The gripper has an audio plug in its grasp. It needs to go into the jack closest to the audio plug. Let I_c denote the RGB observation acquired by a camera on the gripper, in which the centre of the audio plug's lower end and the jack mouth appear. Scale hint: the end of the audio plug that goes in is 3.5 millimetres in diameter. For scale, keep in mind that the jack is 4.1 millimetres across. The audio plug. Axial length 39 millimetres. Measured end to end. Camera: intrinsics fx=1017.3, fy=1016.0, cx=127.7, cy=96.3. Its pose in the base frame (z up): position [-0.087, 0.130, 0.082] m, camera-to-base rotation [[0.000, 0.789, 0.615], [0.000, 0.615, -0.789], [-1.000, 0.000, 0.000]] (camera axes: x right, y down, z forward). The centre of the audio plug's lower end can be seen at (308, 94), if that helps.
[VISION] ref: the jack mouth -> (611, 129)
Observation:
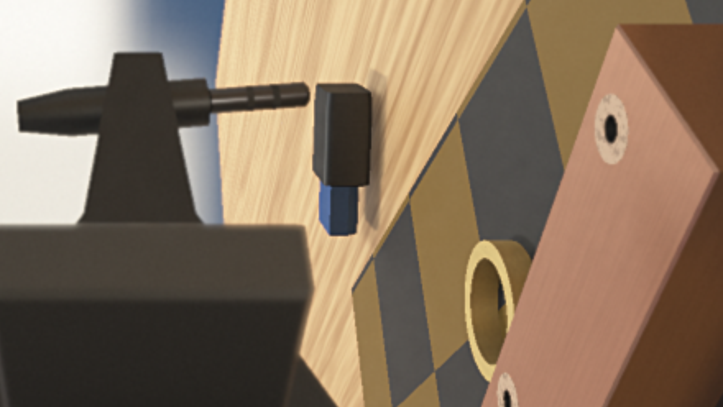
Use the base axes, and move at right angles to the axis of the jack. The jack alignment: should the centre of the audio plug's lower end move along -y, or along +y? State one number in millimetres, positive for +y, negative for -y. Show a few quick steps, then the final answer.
Move down in the image ≈ 4.8 mm, along [0.78, 0.63, 0.00]
Move farther from the camera ≈ 0.9 mm, along [0.63, -0.78, 0.00]
y: 4.8 × 0.63 + 0.9 × -0.78 = 2.3 mm
Answer: 2.3

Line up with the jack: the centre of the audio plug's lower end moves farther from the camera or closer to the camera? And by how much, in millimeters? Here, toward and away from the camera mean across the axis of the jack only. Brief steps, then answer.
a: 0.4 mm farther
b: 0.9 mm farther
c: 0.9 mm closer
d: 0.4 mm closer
Leading end at (308, 94), jack at (611, 129)
Gap along the axis ≈ 41.6 mm
Pushed straight in, it lands at (614, 94)
Its miss has a component of 3.1 px closer to the camera
Scale that way ≈ 3.49 px/mm
Offset = 3.1 / 3.49 = 0.9 mm
Answer: b

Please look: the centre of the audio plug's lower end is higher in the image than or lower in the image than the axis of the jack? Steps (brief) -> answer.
Leading end at (308, 94), jack at (611, 129)
Gap along the axis ≈ 41.6 mm
Pushed straight in, it lands at (614, 94)
Its miss has a component of 35.1 px up in the image
Scale that way ≈ 7.33 px/mm
Offset = 35.1 / 7.33 = 4.8 mm
Answer: Higher

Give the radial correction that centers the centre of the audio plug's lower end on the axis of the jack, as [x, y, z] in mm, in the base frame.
[4.3, 2.3, 0.0]

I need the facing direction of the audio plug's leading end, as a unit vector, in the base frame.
[-0.01, -0.11, -0.99]

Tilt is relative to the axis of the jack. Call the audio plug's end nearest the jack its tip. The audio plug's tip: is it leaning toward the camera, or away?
away

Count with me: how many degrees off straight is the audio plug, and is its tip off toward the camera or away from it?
4 degrees, away from the camera.

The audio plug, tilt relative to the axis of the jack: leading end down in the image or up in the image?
Up
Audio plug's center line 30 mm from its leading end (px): (88, 110)
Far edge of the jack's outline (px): (604, 128)
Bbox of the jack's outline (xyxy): [604, 114, 618, 144]
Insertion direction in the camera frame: [1.00, 0.00, 0.00]
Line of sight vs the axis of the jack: 65°
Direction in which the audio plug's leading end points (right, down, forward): [0.99, -0.08, 0.07]
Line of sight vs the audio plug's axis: 76°
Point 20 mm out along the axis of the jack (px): (464, 129)
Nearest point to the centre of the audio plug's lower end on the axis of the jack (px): (307, 129)
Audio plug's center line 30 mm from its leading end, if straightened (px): (87, 94)
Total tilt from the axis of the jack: 6°
